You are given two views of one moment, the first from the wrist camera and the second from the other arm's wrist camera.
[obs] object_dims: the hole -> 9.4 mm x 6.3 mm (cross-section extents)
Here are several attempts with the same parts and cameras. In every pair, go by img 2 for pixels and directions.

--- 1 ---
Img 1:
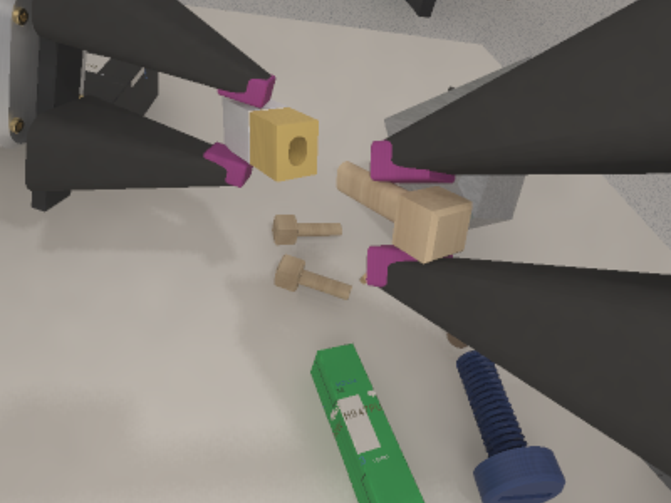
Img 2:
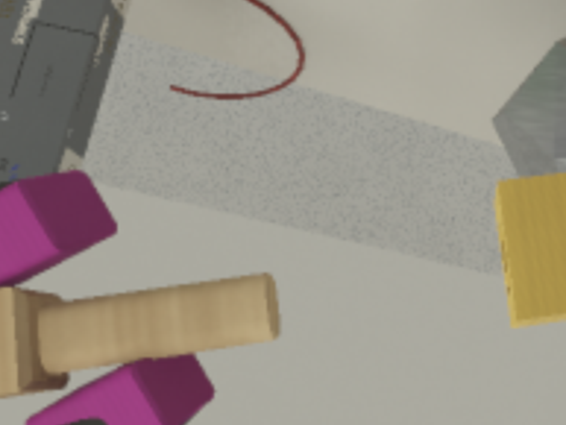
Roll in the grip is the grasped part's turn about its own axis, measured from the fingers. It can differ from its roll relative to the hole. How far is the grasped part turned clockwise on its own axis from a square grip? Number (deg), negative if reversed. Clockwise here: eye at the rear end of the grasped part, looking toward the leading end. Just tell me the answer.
-12.8
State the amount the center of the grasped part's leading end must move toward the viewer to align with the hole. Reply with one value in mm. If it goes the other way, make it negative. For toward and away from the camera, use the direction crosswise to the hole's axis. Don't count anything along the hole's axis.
-3.8
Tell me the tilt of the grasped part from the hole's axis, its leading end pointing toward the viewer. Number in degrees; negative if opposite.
-0.1
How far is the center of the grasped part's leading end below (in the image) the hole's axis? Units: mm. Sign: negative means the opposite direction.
2.0
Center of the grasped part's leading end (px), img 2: (274, 305)
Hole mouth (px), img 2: (504, 258)
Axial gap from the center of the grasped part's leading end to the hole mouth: 28.4 mm

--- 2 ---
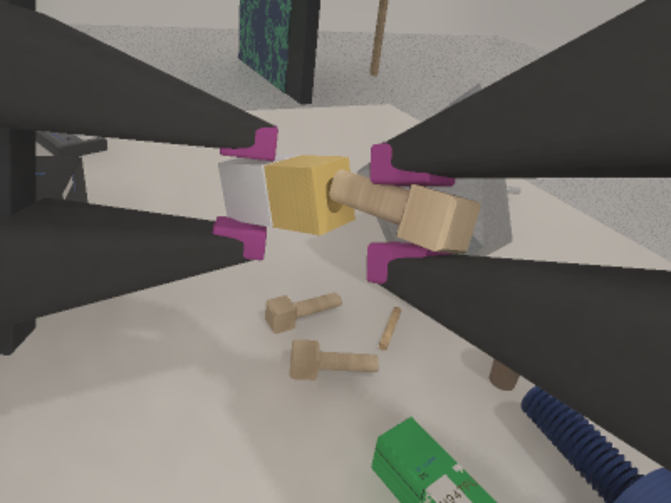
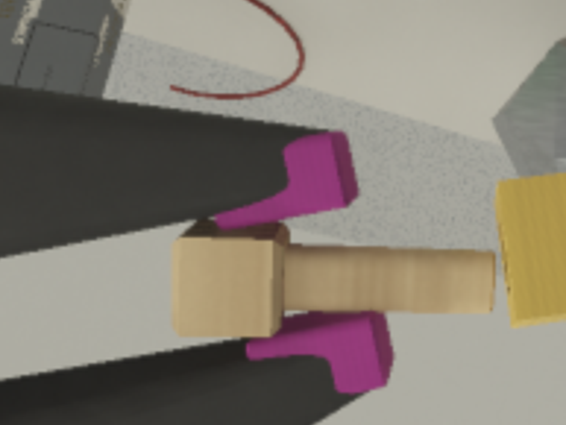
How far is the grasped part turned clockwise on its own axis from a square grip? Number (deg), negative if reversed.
4.9
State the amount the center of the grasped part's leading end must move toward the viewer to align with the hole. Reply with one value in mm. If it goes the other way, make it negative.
-0.9
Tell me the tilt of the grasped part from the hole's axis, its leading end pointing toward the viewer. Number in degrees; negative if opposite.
-5.5
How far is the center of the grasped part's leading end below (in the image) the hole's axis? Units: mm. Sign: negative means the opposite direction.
2.9
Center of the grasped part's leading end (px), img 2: (492, 282)
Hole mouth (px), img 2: (504, 258)
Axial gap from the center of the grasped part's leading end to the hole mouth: 1.9 mm
